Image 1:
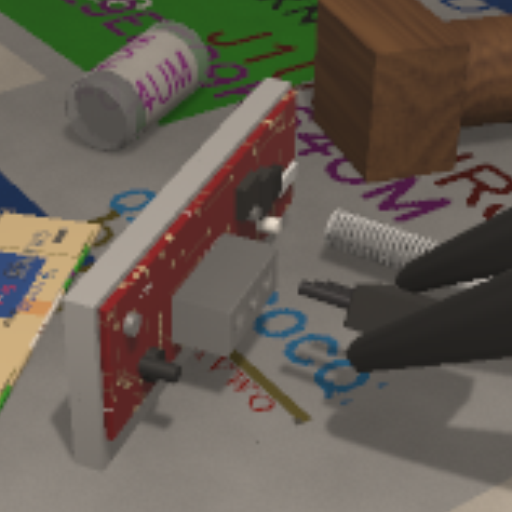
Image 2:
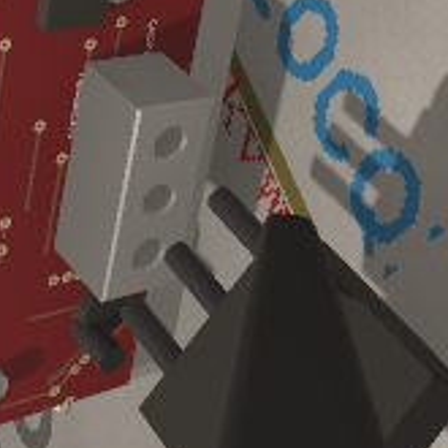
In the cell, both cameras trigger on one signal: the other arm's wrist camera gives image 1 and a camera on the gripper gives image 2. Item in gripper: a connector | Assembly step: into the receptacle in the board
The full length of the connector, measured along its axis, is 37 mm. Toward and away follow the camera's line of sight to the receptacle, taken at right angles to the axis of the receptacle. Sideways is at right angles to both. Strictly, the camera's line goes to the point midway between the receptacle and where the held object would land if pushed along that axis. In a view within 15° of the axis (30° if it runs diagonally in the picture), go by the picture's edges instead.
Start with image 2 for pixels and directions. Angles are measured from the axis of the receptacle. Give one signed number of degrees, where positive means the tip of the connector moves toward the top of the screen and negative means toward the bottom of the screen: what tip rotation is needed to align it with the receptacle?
-4

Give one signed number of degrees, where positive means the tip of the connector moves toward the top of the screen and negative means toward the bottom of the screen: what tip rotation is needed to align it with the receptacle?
-4

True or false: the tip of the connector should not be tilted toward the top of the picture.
True

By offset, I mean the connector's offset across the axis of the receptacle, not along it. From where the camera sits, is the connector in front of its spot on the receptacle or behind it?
in front

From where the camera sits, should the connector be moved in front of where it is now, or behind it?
behind

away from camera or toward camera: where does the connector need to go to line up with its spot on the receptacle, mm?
away from camera, 5.6 mm

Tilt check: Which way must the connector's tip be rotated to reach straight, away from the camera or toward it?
The tip must be rotated 4° away from the camera.

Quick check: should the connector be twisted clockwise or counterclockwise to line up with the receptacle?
counterclockwise

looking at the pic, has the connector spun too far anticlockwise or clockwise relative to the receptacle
clockwise

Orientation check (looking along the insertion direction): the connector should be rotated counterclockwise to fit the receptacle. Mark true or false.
True

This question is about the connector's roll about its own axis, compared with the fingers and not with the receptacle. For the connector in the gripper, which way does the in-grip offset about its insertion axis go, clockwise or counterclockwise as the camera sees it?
clockwise

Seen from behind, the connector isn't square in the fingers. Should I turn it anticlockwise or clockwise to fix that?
anticlockwise

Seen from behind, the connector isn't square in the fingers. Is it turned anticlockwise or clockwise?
clockwise
